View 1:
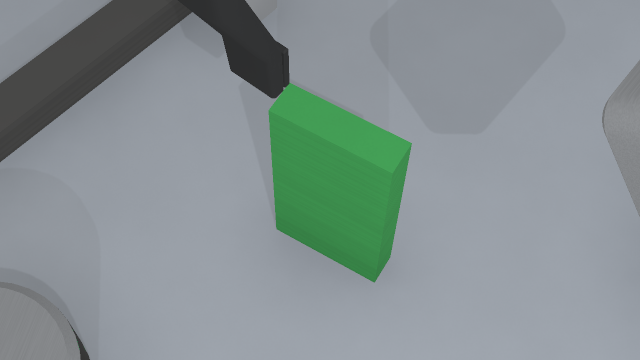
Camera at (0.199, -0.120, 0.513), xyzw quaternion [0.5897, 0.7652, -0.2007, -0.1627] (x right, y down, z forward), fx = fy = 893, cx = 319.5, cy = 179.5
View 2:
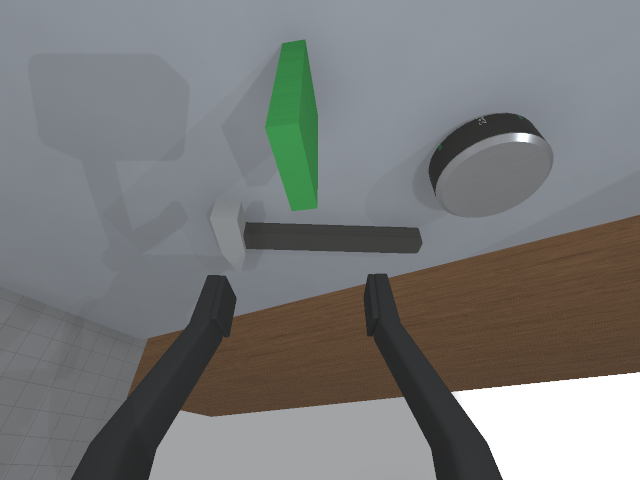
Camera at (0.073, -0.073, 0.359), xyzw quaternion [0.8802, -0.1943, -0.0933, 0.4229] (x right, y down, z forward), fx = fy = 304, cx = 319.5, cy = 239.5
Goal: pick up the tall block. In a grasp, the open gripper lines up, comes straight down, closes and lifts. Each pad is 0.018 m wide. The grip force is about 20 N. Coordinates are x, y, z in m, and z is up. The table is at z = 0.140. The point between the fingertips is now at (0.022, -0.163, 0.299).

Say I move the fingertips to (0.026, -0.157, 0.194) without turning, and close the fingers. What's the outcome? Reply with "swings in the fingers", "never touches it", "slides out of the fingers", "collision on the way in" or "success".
success

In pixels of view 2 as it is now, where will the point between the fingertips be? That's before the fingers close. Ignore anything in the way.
(307, 122)
